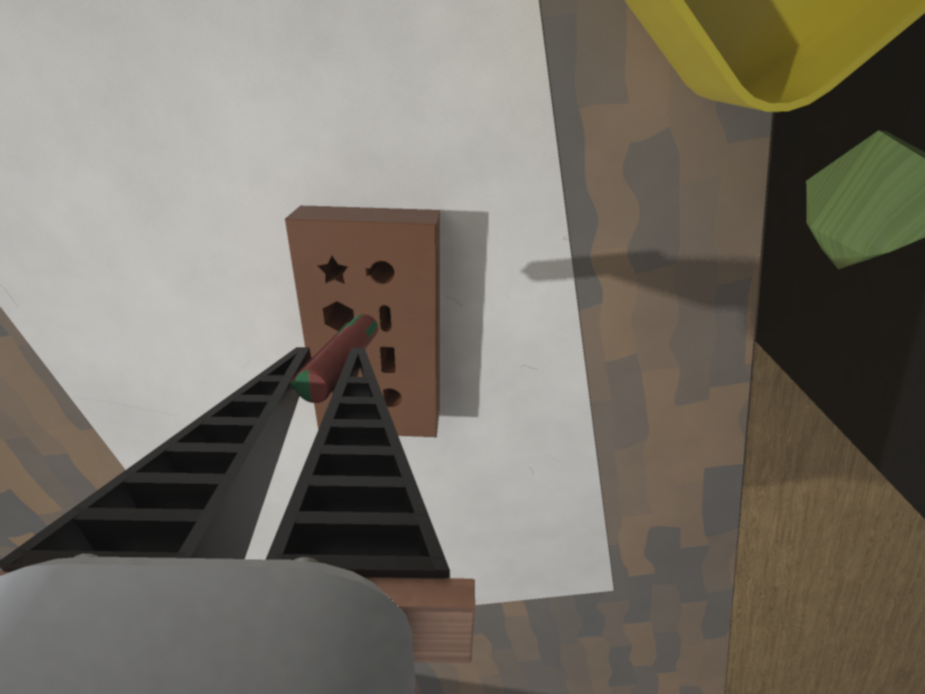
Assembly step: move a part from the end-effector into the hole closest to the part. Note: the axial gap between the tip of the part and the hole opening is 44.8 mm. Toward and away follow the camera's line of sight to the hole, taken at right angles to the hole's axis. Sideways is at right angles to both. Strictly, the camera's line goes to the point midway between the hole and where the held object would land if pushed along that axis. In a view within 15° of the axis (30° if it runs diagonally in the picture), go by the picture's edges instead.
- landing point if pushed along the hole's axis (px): (384, 280)
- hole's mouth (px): (382, 272)

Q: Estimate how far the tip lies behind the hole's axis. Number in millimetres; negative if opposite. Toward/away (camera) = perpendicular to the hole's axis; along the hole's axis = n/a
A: 3.0

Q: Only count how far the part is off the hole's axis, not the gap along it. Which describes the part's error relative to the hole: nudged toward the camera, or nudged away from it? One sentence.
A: It's nudged away from the camera.

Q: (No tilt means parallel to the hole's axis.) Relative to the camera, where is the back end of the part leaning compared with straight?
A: Toward the camera

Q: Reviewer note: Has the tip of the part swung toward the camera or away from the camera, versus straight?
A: The tip has swung 7° away from the camera.
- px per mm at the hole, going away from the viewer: 2.0
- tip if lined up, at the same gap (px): (362, 317)
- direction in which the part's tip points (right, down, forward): [0.11, -0.35, 0.93]
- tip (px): (365, 326)

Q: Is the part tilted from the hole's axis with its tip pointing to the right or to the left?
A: right

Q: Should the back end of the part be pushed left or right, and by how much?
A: Right, 8°
